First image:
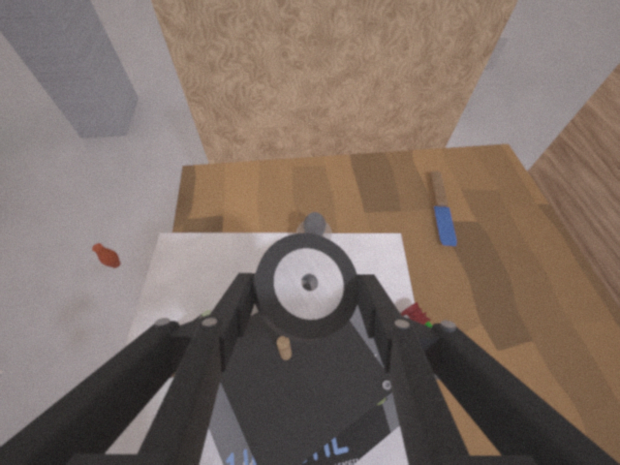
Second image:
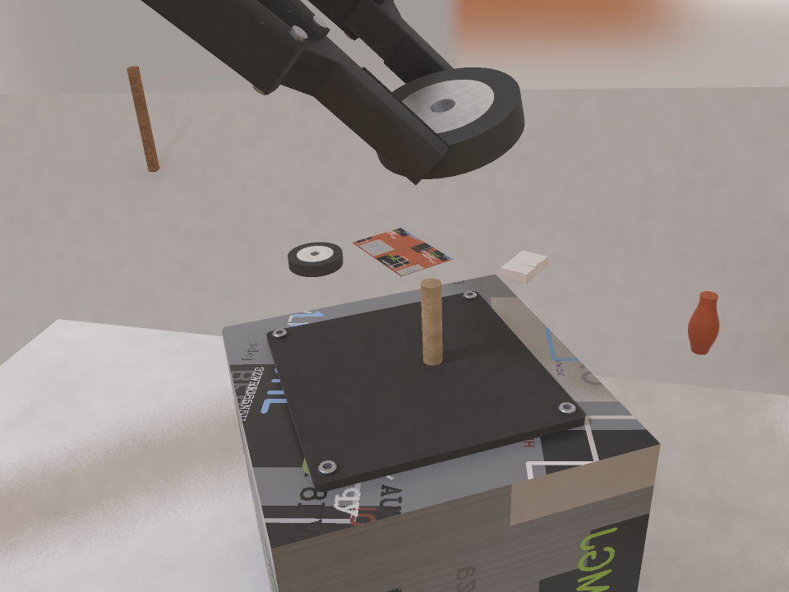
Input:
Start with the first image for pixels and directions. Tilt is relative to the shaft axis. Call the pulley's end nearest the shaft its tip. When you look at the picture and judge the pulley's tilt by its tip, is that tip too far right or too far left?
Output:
The tip is too far left.
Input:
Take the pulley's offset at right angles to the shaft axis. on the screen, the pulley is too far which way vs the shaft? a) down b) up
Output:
b
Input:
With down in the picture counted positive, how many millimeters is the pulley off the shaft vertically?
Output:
-10.7 mm
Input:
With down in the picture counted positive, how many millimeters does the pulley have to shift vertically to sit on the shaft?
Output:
10.7 mm
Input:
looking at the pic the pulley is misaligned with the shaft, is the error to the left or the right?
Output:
to the right
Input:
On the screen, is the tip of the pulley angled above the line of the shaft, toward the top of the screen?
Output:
Yes
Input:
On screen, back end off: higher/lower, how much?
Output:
Lower, 8°
